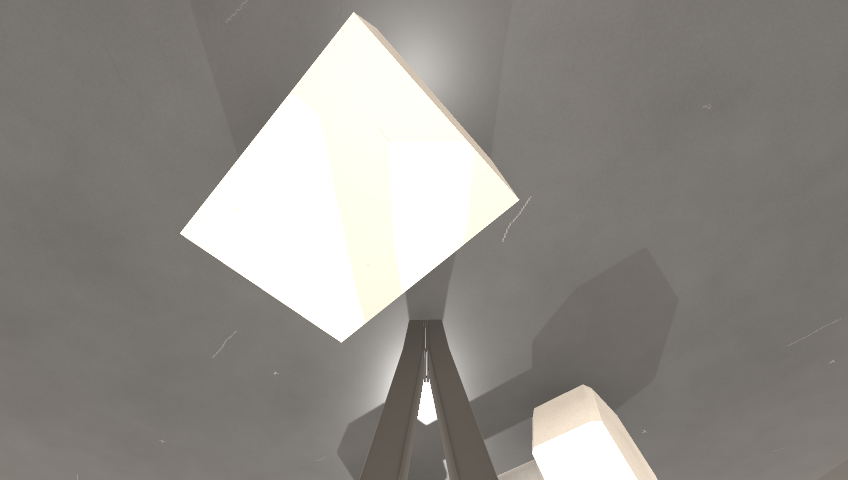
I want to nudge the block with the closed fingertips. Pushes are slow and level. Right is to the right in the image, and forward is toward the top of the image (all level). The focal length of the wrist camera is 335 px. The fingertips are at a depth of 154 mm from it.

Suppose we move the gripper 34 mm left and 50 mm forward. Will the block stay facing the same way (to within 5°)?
No.

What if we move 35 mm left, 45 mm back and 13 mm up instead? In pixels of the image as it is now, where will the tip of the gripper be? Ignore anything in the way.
[353, 424]

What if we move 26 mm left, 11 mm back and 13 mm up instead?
[367, 374]

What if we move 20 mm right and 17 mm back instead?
[465, 361]
